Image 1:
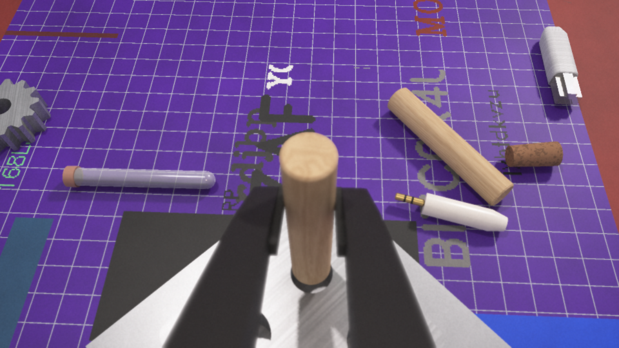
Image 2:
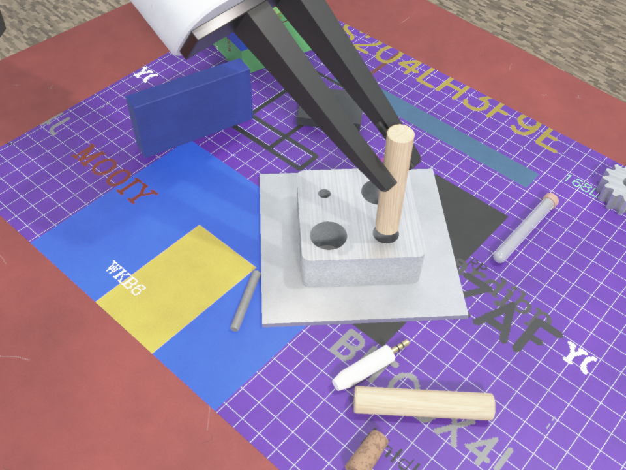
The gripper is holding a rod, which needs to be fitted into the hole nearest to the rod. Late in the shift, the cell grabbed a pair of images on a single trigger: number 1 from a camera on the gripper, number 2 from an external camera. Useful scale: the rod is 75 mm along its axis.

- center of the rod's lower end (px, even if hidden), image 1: (311, 266)
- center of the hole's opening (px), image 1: (311, 272)
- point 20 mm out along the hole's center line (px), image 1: (311, 252)
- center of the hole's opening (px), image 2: (385, 233)
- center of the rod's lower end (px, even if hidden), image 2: (386, 226)
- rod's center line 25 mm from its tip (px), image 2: (391, 198)
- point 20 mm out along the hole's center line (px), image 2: (389, 211)
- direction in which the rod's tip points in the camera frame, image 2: [-0.02, 0.65, 0.76]
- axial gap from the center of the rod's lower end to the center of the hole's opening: 6 mm
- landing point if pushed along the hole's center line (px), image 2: (385, 233)
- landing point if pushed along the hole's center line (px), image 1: (311, 272)
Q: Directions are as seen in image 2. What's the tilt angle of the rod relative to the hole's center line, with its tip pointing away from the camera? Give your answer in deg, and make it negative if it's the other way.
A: 0.0
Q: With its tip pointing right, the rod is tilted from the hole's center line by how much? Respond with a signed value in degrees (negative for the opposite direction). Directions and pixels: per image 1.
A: 0.0
